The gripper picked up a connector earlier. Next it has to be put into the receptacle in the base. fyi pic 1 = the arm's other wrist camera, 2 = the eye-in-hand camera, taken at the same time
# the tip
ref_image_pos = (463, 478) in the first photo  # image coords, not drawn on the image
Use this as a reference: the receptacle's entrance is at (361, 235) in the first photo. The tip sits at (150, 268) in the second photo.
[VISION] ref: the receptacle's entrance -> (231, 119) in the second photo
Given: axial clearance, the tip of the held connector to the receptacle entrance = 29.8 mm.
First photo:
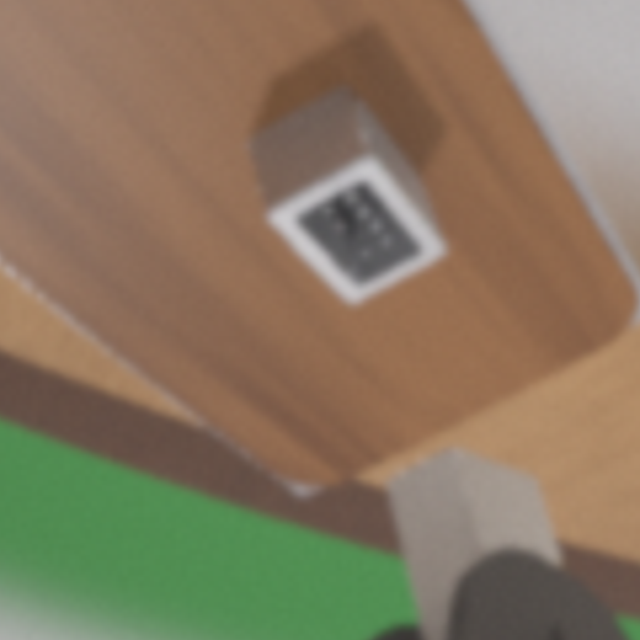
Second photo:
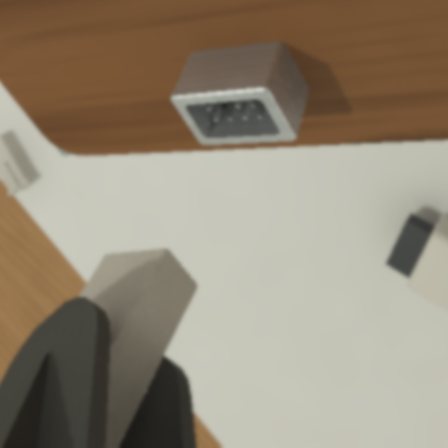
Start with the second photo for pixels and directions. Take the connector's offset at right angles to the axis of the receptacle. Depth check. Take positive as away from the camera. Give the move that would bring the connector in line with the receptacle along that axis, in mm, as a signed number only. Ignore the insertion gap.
-3.3
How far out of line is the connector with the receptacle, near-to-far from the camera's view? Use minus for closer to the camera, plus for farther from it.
+3.3 mm
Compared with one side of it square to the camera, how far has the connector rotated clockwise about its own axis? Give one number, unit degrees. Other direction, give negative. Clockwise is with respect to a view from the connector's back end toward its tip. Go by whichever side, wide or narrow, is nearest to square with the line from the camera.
33
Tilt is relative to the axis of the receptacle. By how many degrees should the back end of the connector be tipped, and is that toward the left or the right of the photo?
8°, toward the right.
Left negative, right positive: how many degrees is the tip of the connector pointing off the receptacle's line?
8°
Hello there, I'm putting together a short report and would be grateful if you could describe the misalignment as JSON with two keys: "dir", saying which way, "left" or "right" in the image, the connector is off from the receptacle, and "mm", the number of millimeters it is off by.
{"dir": "left", "mm": 3.9}
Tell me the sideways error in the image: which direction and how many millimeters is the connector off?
Left, 3.9 mm
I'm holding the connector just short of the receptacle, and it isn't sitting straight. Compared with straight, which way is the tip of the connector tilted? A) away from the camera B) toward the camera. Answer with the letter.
A
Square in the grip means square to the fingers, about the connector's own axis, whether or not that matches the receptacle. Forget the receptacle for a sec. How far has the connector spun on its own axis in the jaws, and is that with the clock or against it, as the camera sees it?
8 degrees with the clock
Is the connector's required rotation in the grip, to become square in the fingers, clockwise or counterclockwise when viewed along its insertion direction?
Counterclockwise
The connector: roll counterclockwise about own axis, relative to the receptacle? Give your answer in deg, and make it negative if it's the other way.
13
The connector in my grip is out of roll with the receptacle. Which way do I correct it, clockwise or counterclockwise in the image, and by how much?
Clockwise, by 13°.
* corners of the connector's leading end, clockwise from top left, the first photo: (383, 479), (453, 443), (539, 476), (472, 509)
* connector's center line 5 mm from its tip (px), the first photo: (475, 524)
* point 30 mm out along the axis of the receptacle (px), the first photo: (441, 461)
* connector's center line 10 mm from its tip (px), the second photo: (119, 324)
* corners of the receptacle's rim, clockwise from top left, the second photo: (182, 105), (260, 98), (282, 134), (205, 138)
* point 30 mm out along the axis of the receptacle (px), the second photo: (177, 271)
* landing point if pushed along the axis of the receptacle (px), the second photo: (207, 121)
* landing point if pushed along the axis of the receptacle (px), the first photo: (382, 258)
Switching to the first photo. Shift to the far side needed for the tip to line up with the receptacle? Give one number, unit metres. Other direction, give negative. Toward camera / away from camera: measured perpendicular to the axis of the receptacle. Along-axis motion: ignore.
-0.0049
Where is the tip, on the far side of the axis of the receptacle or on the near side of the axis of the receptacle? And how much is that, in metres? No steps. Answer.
far side, 0.0049 m
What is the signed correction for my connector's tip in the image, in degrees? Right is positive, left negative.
-6°
